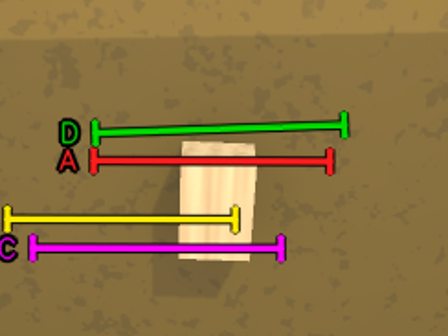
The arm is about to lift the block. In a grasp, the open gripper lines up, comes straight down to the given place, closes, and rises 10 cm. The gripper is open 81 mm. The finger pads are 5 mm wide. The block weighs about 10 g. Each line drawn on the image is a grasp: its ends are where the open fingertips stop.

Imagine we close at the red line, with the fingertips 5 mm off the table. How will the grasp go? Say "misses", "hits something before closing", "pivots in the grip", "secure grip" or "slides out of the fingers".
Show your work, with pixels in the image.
Open fingertips: [93, 160] and [329, 161]
Way in: clear.
The fingers overlap it by 13 mm from their tips.
Width at the pads: 24 mm
Once gripped, the pads press on it head-on.
Weight: about 10 g
Center of mass: [216, 201], 14 mm horizontally from the middle of where it's gripped
The pads can hold that.
Answer: secure grip
